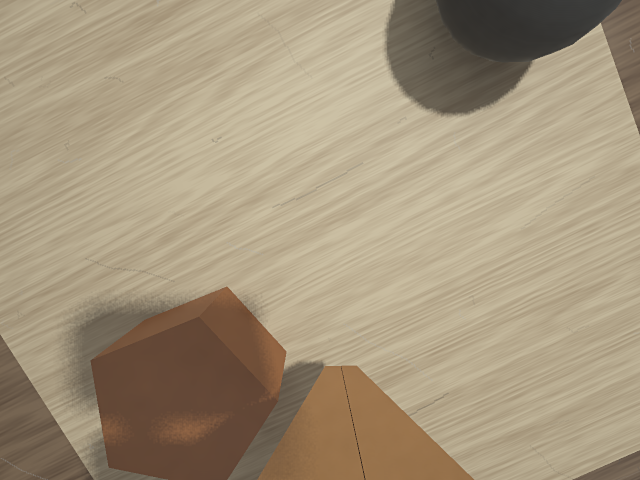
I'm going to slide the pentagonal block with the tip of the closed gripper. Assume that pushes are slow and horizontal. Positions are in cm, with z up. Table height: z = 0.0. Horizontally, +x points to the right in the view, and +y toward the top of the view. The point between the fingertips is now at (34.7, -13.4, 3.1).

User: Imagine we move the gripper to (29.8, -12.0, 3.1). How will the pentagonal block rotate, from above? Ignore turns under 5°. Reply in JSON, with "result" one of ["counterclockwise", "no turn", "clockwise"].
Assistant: {"result": "counterclockwise"}
